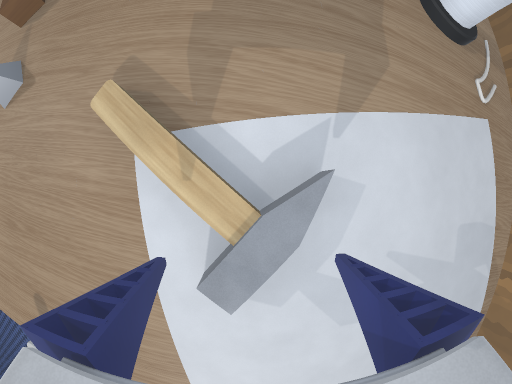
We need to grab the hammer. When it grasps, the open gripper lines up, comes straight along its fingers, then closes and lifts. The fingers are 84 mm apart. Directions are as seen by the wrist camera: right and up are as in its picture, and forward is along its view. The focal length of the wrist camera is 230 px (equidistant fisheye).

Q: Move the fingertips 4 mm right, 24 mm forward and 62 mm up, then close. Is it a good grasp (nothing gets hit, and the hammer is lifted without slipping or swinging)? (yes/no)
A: no

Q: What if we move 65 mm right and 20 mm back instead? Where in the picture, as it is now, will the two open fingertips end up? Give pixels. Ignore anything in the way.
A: [308, 278] and [453, 253]

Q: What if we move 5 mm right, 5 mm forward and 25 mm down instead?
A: [182, 302] and [337, 297]

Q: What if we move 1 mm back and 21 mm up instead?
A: [163, 218] and [337, 215]

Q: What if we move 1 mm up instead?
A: [165, 259] and [335, 255]

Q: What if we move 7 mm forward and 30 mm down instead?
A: [175, 307] and [327, 303]
